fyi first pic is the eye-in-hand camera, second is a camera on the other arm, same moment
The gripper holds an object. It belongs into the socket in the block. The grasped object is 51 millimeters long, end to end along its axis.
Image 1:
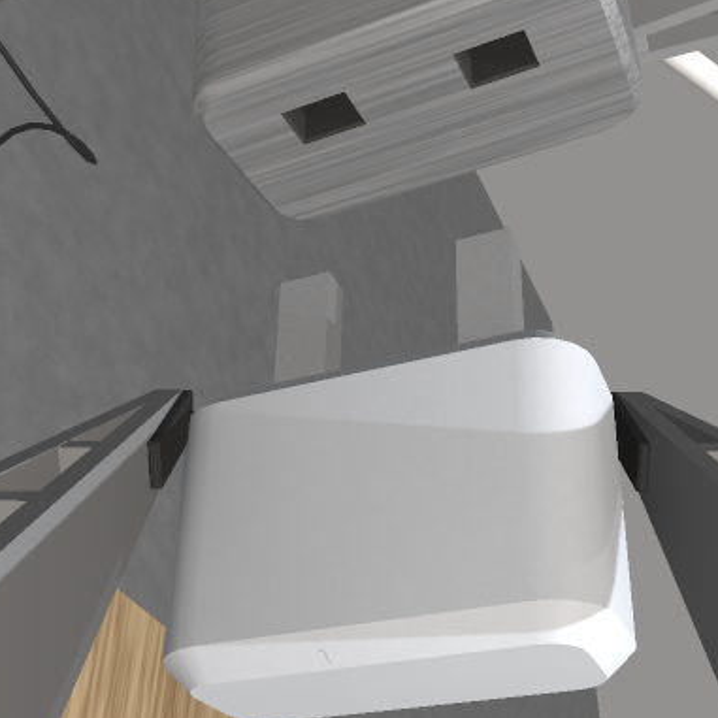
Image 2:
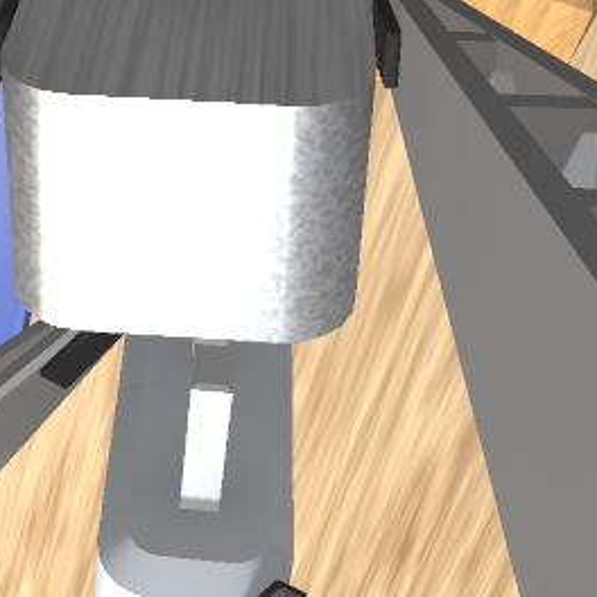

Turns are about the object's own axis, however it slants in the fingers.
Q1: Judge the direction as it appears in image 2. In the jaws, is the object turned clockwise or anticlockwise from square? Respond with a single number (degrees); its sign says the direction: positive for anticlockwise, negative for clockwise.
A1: -22
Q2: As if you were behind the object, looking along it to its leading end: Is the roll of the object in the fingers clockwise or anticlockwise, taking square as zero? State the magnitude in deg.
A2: anticlockwise, 22°
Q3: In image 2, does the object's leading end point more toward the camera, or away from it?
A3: toward
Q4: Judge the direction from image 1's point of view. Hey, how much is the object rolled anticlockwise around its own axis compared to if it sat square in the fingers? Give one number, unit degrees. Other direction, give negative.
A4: 22
